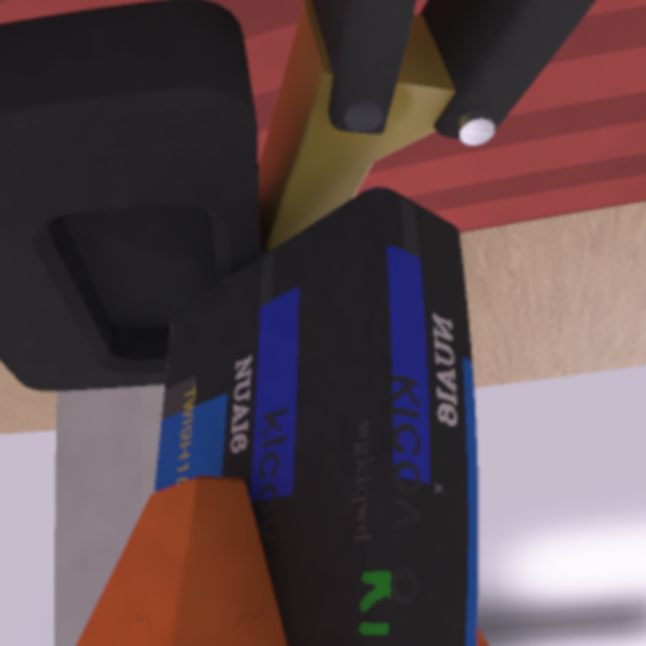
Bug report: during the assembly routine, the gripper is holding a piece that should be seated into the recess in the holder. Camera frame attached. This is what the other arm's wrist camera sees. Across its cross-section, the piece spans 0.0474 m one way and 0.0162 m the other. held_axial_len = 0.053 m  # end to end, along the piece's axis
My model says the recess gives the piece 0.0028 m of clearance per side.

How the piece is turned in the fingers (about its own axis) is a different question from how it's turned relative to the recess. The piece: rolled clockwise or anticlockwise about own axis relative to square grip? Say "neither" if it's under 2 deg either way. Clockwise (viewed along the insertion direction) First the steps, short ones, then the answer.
Across its leading end, its midline runs from (256, 259) to (339, 293)
Square in the fingers, that would run from (256, 259) to (339, 293)
So it's rolled about 0°
Answer: neither
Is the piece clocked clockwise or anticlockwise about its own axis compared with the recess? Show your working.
Across its leading end, its midline runs from (256, 259) to (339, 293)
Matched to the recess, that would run from (245, 275) to (353, 279)
So it's rolled about 37° clockwise
Answer: Clockwise
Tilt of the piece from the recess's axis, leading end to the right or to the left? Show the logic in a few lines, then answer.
Leading end at (299, 277)
30 mm back along its center line: (293, 492)
If it were straight, that would be at (322, 492)
The difference has a component of 29.0 px to the left
At about 7.98 px/mm, that's 29.0 / 7.98 = 3.6 mm
Its back end leans asin(3.6 / 30) = 7° that way, so its leading end points to the right
Answer: Right
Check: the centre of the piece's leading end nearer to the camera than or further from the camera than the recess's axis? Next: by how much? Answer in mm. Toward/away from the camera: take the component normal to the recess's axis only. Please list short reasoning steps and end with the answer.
Leading end at (299, 277), recess at (151, 308)
Gap along the axis ≈ 2.6 mm
Pushed straight in, it lands at (297, 261)
Its miss has a component of 37.0 px nearer to the camera
Scale that way ≈ 3.11 px/mm
Offset = 37.0 / 3.11 = 11.9 mm
Answer: 11.9 mm nearer
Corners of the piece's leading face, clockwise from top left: (169, 315), (377, 181), (462, 229), (246, 340)
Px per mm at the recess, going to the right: 6.4
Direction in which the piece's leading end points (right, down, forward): [0.11, -0.92, 0.38]
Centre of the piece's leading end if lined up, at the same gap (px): (151, 323)
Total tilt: 7 deg
